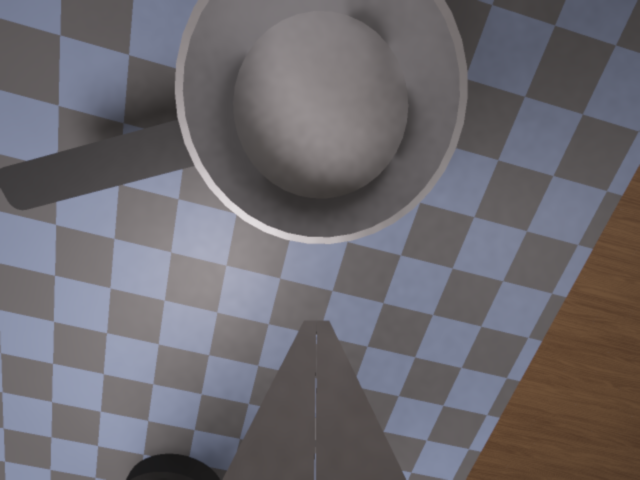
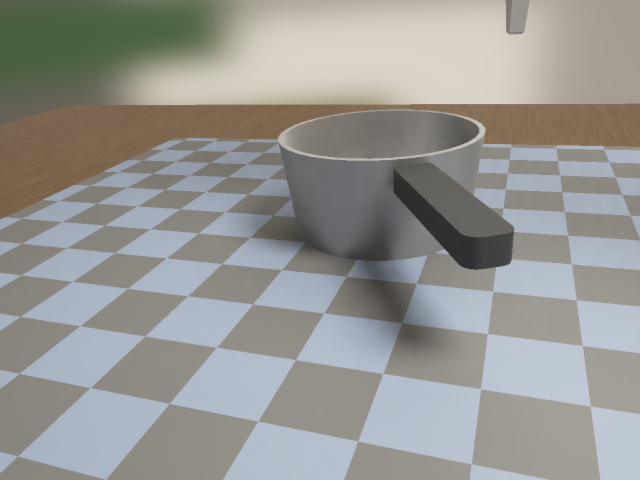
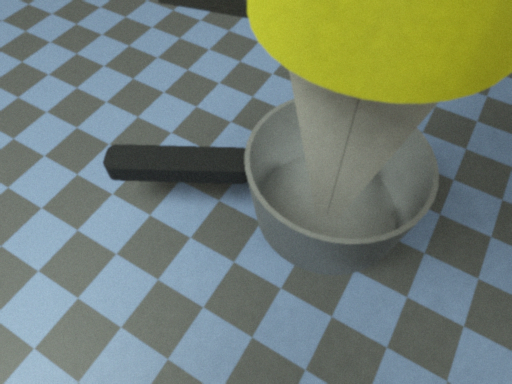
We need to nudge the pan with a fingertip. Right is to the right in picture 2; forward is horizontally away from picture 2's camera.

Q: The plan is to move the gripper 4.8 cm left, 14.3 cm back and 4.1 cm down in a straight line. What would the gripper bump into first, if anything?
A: Nothing
